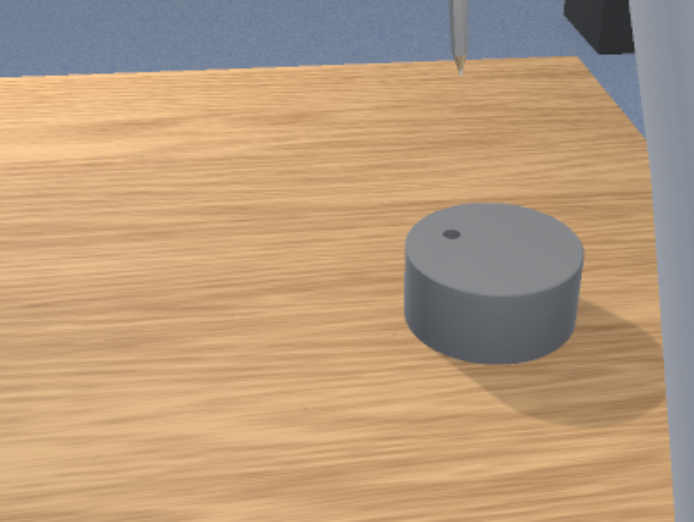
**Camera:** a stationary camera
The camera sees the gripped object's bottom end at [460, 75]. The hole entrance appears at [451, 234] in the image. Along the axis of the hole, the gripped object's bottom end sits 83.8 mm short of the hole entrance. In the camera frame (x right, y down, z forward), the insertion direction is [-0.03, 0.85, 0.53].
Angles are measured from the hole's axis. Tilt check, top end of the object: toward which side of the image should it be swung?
Right

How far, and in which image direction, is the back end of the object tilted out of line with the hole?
4.2° to the left

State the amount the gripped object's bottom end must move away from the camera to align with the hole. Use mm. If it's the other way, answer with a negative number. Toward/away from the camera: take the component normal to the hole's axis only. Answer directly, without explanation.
-1

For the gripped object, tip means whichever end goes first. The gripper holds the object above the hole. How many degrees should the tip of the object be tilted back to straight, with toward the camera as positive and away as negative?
+11.2°

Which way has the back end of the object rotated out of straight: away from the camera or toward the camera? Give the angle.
Toward the camera, 11.2°

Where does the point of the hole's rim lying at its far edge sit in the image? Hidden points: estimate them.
[451, 229]

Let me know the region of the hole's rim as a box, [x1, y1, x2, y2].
[442, 229, 460, 238]

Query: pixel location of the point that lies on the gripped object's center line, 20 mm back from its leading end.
[459, 36]

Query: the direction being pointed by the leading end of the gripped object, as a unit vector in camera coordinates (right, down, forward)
[0.05, 0.73, 0.68]

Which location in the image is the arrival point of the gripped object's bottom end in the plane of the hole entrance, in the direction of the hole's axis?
[453, 233]

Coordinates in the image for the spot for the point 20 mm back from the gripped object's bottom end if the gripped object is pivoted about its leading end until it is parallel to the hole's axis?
[462, 33]
